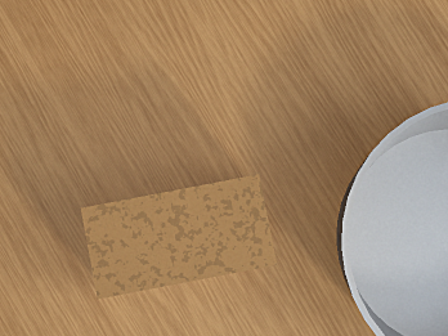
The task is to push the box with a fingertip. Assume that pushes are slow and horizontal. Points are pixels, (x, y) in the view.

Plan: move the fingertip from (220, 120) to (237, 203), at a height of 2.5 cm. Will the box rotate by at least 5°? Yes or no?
Yes
